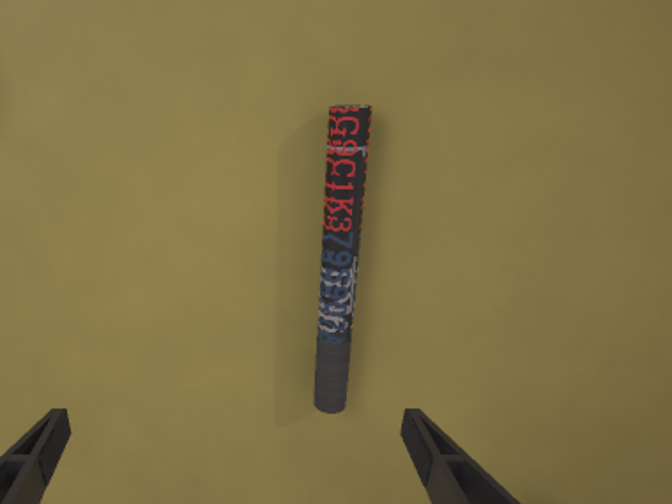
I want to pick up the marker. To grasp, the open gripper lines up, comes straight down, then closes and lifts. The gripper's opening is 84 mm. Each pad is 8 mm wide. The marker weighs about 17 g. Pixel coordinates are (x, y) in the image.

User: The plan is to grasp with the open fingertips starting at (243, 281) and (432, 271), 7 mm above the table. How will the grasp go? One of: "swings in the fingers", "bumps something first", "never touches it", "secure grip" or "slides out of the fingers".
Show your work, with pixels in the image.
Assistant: Way in: clear.
The fingers overlap it by 9 mm from their tips.
Width at the pads: 15 mm
Once gripped, the pads press on it head-on.
Weight: about 17 g
Center of mass: (338, 277), 0 mm horizontally from the middle of where it's gripped
The pads can hold that.
Answer: secure grip
